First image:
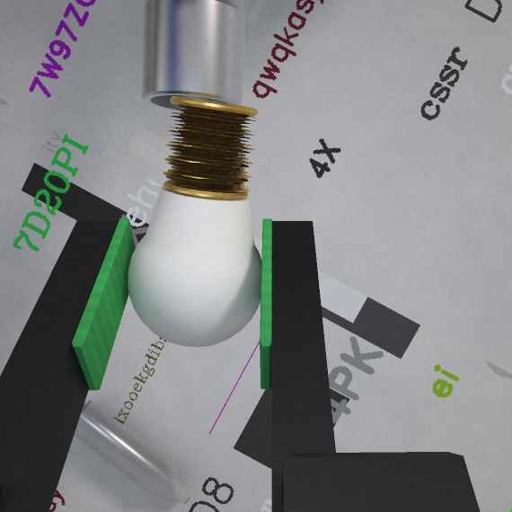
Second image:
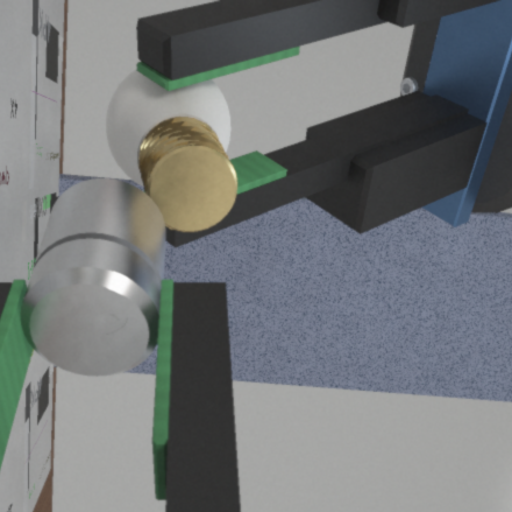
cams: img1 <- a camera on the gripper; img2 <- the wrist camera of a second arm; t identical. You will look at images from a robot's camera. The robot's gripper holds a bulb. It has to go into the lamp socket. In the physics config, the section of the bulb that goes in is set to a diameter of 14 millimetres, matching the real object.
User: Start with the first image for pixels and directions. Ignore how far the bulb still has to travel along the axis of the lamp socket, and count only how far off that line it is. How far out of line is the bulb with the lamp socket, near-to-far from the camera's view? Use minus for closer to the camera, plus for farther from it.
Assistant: -13 mm

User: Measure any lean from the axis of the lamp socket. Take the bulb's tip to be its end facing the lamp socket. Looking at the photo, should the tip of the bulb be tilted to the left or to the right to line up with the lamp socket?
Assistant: To the left.

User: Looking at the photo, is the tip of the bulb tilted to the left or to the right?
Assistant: To the right.

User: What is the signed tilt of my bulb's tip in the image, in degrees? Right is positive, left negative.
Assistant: 3°

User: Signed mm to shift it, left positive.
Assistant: 4 mm

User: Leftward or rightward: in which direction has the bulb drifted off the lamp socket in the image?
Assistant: Rightward

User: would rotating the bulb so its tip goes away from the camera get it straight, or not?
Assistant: yes
